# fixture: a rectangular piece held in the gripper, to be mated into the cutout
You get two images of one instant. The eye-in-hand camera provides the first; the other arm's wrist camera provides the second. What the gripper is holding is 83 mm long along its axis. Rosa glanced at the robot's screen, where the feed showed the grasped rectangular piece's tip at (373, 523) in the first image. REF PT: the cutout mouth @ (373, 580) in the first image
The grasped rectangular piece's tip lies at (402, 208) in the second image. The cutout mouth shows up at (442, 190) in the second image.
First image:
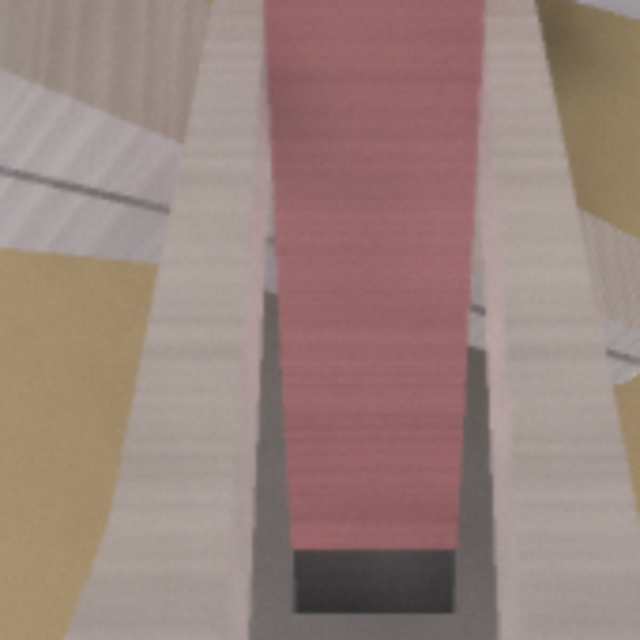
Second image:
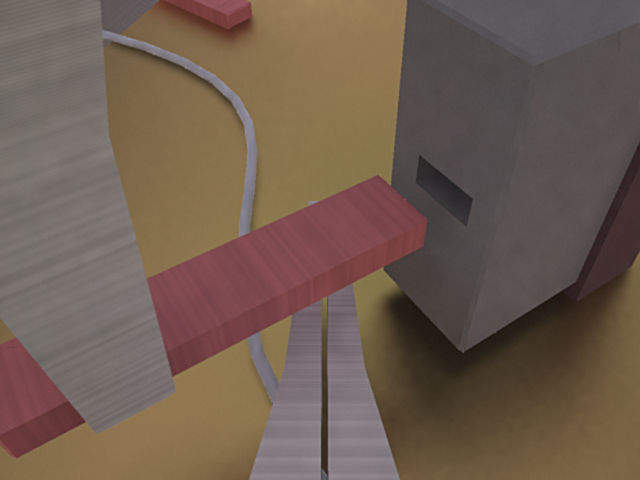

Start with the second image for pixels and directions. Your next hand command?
It's lined up and straight, so push it straight in.
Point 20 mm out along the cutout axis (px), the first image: (373, 469)
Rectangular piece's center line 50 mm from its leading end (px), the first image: (374, 179)
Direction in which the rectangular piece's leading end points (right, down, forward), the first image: [0.00, 0.74, 0.67]
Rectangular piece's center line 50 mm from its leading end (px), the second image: (184, 314)
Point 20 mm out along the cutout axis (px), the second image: (368, 226)
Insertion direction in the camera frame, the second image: [0.84, -0.40, 0.37]
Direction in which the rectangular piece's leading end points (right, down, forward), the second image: [0.84, -0.40, 0.37]
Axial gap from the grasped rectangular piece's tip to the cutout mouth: 11 mm
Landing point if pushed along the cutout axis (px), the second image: (442, 189)
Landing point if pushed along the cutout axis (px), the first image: (373, 582)
